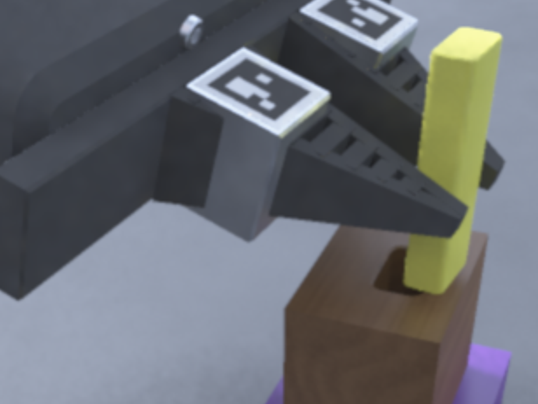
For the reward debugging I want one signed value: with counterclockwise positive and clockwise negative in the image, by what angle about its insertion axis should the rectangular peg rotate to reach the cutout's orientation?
7°
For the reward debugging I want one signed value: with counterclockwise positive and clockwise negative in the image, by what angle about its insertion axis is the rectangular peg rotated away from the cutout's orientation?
-7°
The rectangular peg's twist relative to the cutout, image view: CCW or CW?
CW
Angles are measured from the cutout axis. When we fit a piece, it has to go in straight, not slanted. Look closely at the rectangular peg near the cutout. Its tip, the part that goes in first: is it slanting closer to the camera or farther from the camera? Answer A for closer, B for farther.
A
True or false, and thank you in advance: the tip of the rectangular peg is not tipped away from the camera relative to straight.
True
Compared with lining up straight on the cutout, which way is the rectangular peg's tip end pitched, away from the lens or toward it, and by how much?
Toward the lens, 2°
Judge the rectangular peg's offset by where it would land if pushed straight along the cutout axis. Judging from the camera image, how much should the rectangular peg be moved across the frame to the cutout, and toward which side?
5.2 mm toward the left
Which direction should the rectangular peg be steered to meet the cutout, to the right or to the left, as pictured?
It should be steered to the left.
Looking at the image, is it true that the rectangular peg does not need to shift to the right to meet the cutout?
Yes
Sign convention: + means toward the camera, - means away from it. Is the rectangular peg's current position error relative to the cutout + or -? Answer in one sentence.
The error is +.
